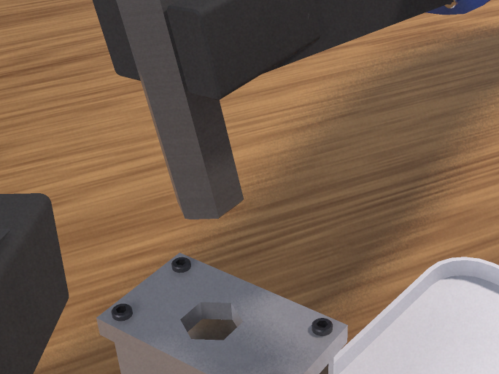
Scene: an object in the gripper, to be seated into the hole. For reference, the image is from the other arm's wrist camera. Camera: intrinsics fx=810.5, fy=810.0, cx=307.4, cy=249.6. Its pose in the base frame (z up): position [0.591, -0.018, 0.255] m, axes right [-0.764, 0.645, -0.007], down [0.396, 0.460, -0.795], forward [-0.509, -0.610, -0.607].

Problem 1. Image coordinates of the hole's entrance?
(211, 320)
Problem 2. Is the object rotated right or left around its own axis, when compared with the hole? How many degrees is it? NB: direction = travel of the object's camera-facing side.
7° left
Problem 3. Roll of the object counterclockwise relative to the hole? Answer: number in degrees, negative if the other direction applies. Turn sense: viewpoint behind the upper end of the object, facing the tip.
-7
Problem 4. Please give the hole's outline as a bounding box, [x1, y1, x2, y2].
[181, 302, 241, 340]
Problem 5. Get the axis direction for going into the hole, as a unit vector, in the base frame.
[0.00, 0.00, -1.00]
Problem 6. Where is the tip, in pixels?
(211, 204)
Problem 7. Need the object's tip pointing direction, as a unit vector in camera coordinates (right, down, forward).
[0.16, 0.80, 0.58]
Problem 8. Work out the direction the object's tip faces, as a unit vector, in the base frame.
[-0.10, 0.12, -0.99]
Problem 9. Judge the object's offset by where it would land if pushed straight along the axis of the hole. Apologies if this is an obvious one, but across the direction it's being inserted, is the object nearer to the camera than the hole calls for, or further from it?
nearer
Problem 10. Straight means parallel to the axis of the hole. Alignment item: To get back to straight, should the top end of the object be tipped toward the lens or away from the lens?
The top end should be tipped 3° toward the lens.
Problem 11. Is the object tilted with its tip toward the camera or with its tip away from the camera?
It's tilted 3° with its tip toward the camera.
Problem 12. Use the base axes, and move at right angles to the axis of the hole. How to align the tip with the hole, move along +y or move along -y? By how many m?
0.0058 m -y
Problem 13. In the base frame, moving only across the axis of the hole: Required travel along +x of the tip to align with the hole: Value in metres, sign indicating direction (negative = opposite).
0.0002
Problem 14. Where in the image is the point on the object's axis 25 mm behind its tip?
(187, 119)
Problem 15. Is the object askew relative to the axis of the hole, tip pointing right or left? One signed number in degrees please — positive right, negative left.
8
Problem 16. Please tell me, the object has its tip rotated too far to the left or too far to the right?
Too far to the right.
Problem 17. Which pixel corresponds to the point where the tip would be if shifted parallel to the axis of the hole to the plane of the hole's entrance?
(223, 330)
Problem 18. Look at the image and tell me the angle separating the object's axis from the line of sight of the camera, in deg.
59
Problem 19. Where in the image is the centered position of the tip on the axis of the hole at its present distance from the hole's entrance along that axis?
(198, 195)
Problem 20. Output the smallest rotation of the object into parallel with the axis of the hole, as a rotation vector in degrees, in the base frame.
[-7, -6, 0]
